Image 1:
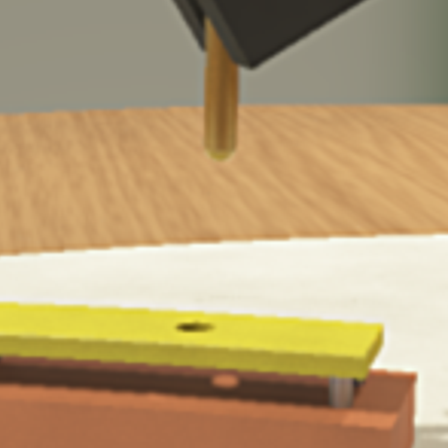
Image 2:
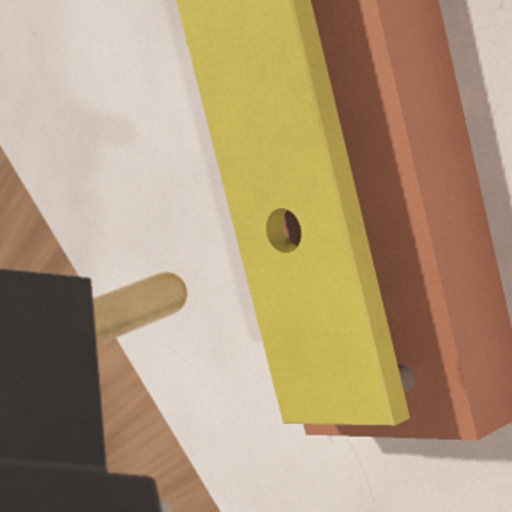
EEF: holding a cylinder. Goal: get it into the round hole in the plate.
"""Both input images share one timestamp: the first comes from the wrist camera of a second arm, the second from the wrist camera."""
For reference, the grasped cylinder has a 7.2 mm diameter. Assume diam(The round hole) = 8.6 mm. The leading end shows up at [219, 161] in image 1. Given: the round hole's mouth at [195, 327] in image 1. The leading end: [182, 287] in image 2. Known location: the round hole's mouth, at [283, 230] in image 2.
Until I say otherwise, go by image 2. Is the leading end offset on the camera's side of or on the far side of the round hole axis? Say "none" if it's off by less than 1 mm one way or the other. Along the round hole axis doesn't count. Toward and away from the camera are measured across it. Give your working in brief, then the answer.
Image 2: leading end at [182, 287], round hole at [283, 230]
Image 1: leading end at [219, 161], round hole at [195, 327]
Let g be the gap along the axis, d the offset away from image 2's camera, and s the offset downward in image 2
s ≈ 4.0 mm
In image 2 it looks 17.3 mm out along the axis: 0.69 g + 0.73 d - 0.01 s = 17.3
In image 1 it looks 35.5 mm out along the axis: 0.97 g - 0.25 d - 0.05 s = 35.5
Solving: g = 34.5 mm, d = -8.9 mm
Final answer: camera's side
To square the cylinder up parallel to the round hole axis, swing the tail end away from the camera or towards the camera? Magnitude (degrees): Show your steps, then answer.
If it were straight, the cylinder would be seen about 50° from end-on
It's seen about 55° from end-on
Its tail end leans 55 - 50 = 5° away from the camera, so its leading end points towards the camera
Final answer: towards, 5°
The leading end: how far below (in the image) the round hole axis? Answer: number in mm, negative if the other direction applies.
4.0
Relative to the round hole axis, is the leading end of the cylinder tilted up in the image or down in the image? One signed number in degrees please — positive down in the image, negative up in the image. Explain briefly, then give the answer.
Leading end at [182, 287]
10 mm back along its center line: [132, 306]
If it were straight, that would be at [134, 302]
The difference has a component of 3.3 px down in the image
At about 6.36 px/mm, that's 3.3 / 6.36 = 0.5 mm
Its tail end leans asin(0.5 / 10) = 3° that way, so its leading end points up in the image
Final answer: -3
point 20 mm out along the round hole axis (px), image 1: [194, 235]
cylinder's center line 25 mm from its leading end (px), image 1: [222, 45]
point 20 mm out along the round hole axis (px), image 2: [205, 255]
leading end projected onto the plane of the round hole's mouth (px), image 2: [325, 240]
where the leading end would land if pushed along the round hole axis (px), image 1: [221, 317]
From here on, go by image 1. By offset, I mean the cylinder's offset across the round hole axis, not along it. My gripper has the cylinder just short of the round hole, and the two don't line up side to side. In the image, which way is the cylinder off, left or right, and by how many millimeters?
Right, 5.6 mm
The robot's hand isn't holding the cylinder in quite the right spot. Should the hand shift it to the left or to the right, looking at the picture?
It should shift it to the left.
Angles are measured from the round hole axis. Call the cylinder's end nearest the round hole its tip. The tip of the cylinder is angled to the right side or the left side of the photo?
It is angled to the left side.
